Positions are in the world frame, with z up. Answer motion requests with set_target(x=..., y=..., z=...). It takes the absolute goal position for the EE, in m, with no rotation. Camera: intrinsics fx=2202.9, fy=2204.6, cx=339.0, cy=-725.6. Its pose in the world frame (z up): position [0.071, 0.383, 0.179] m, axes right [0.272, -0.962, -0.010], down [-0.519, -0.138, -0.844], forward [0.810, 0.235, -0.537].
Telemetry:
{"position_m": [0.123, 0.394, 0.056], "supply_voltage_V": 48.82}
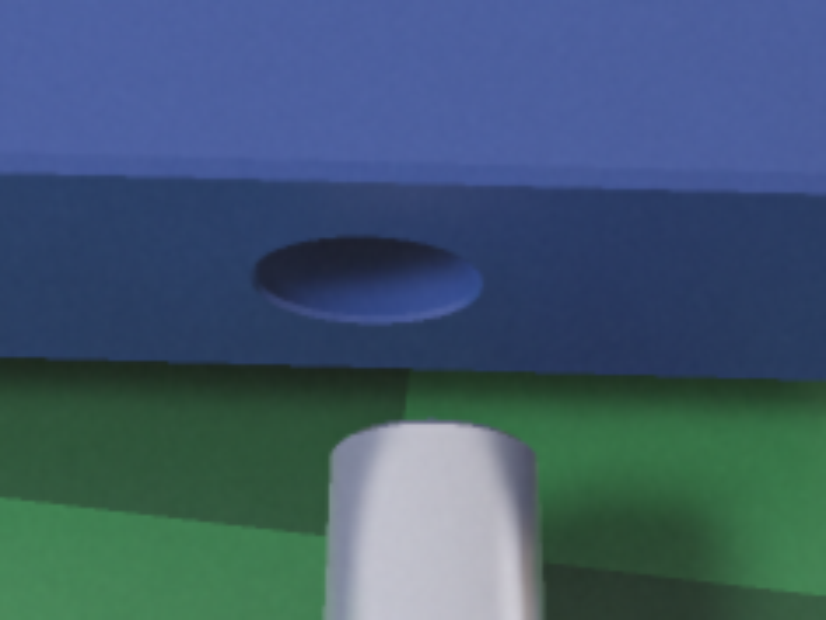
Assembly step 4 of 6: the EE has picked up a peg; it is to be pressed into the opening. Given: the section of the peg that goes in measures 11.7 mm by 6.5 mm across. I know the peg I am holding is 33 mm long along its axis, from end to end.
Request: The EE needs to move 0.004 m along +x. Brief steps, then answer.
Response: Now at [0.123, 0.394, 0.056]
Move by [0.004, 0.000, 0.000]
x: 0.123 + 0.004 = 0.127
y: 0.394 + 0.000 = 0.394
z: 0.056 + 0.000 = 0.056
Answer: set_target(x=0.127, y=0.394, z=0.056)
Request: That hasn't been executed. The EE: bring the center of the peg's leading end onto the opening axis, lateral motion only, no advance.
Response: set_target(x=0.122, y=0.398, z=0.059)
